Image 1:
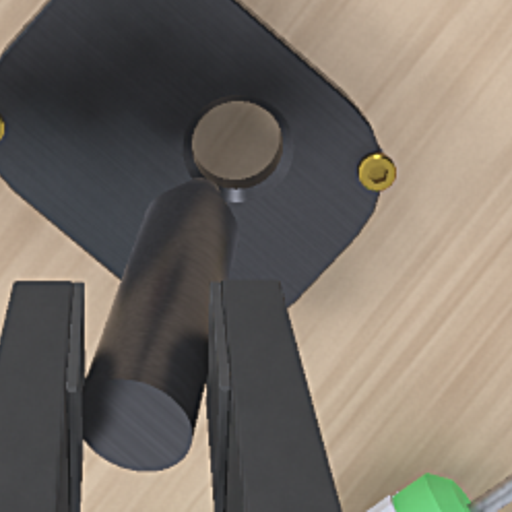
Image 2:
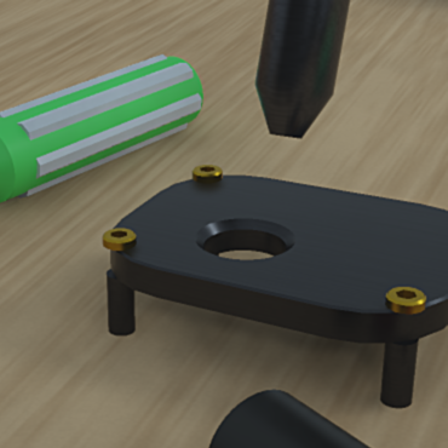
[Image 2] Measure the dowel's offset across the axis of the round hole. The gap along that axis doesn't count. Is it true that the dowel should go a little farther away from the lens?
No

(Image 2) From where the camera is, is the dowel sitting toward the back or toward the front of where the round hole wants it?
back

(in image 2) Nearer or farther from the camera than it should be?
farther

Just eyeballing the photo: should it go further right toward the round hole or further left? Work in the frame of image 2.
It should go further left.

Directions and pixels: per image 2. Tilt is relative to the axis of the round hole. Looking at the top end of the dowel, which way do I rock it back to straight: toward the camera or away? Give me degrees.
Toward the camera, 19°

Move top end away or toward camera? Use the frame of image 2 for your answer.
toward

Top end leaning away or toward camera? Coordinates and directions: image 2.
away

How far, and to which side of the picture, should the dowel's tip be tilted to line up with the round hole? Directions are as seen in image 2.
8° to the right

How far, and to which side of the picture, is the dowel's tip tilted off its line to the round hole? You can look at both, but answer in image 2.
8° to the left

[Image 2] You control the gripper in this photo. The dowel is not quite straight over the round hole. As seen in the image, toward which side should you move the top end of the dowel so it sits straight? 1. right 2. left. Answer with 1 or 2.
2
